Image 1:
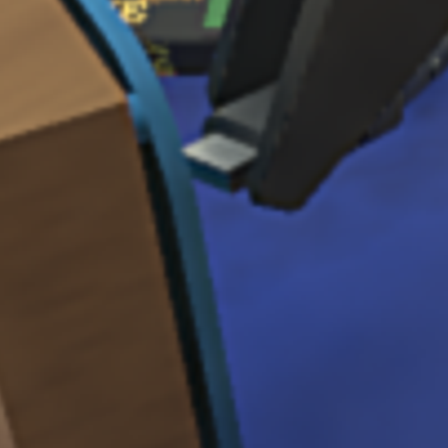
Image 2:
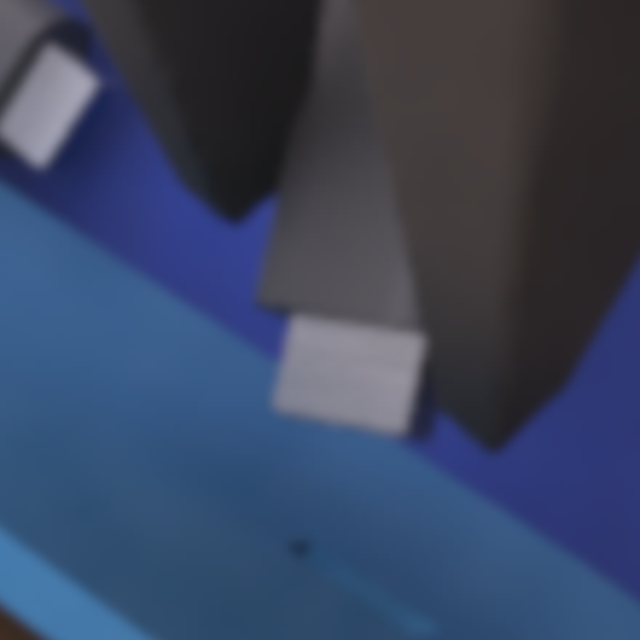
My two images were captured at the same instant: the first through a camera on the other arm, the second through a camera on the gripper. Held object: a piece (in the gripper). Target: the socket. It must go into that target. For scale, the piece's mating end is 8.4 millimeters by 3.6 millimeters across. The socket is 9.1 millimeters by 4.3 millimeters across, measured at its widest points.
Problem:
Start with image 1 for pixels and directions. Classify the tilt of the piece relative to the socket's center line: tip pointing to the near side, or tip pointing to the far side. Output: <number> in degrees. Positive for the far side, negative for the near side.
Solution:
-20

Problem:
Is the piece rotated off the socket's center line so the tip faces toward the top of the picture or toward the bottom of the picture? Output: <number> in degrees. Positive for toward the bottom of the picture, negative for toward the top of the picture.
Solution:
8

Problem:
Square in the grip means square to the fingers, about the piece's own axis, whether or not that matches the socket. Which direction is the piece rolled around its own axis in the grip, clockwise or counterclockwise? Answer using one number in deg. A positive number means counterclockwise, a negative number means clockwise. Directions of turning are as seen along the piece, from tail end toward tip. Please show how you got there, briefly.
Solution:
Across its tip, its midline runs from x=204, y=160 to x=208, y=185
Square in the fingers, that would run from x=206, y=161 to x=206, y=184
So it's rolled about 11° clockwise
Final answer: -11

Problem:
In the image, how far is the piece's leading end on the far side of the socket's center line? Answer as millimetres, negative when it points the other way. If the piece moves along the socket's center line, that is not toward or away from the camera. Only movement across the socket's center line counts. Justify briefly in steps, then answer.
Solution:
Image 1: tip at x=206, y=173, socket at x=163, y=216
Image 2: tip at x=351, y=426, socket at x=361, y=587
Let g be the gap along the axis, d the offset away from image 1's camera, and s the offset downward in image 1
s ≈ -3.3 mm
In image 1 it looks 6.4 mm out along the axis: 0.98 g - 0.19 d = 6.4
In image 2 it looks -4.9 mm across the axis (right is positive): -0.57 d + 0.82 s = -4.9
Solving: g = 7.3 mm, d = 3.8 mm
Final answer: 3.8

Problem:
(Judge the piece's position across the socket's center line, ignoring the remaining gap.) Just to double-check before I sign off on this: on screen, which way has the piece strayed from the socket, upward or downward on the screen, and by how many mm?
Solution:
Upward, 3.3 mm

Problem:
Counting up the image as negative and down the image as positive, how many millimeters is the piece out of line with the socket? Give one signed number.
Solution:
-3.3 mm

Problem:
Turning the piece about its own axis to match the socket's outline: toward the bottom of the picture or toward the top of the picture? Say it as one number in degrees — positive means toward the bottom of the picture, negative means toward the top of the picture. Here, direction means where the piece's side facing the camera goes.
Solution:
8

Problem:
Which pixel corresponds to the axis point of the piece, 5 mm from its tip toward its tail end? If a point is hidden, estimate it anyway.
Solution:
x=237, y=157

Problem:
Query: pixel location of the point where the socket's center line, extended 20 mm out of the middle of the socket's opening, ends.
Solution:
x=321, y=163

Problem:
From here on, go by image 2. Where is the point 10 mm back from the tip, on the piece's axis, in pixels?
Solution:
x=389, y=251

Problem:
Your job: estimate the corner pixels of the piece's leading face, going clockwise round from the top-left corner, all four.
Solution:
x=275, y=410, x=401, y=434, x=427, y=443, x=304, y=418

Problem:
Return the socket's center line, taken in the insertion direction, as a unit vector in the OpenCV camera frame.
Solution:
[-0.48, 0.86, 0.16]

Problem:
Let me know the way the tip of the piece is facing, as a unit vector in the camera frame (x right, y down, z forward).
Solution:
[-0.21, 0.97, -0.07]

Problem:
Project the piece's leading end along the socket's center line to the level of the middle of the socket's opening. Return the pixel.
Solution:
x=288, y=537

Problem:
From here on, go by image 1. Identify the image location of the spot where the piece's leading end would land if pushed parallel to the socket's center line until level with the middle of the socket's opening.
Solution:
x=148, y=192

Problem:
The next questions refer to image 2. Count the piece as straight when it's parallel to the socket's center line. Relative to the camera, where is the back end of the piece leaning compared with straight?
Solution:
Away from the camera
